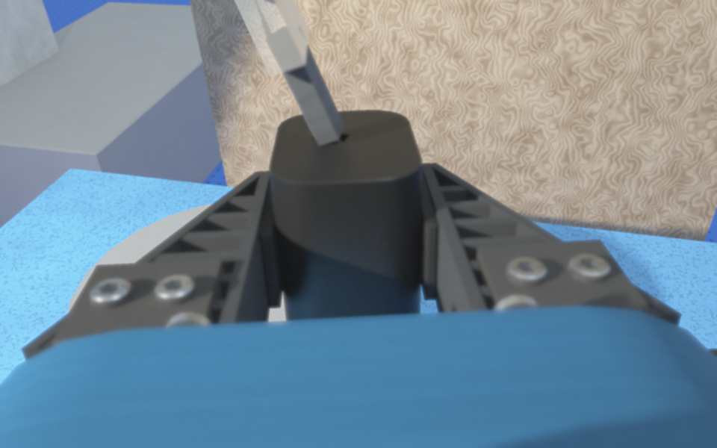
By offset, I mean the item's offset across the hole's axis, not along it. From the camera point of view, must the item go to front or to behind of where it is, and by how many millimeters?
To behind, 1.6 mm
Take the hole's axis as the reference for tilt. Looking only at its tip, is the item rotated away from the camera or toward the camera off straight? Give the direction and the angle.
Away from the camera, 13°
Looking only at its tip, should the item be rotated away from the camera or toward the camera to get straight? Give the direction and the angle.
Toward the camera, 13°
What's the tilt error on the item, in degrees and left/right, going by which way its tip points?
19° right
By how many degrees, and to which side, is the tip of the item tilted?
19° to the right
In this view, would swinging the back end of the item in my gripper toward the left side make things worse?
Yes
